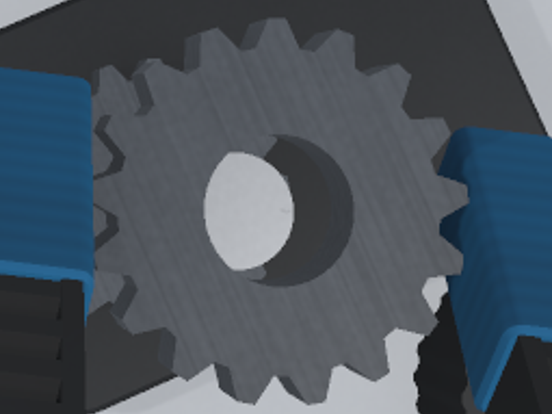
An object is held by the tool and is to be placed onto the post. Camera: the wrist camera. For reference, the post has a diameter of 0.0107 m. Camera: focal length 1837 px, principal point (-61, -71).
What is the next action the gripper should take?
Move the object 1 mm left. Then slide it straight on.
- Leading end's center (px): (259, 206)
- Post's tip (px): (235, 211)
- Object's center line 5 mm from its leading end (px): (272, 209)
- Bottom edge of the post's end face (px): (237, 270)
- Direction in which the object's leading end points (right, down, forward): [-0.04, 0.11, 0.99]
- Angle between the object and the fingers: 41.9°
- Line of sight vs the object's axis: 12.2°

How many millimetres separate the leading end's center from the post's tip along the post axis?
Can't tell exactly from nearly end-on: roughly 0 to 11 mm. A side view would settle it.
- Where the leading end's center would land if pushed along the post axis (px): (244, 204)
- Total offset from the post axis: 1 mm
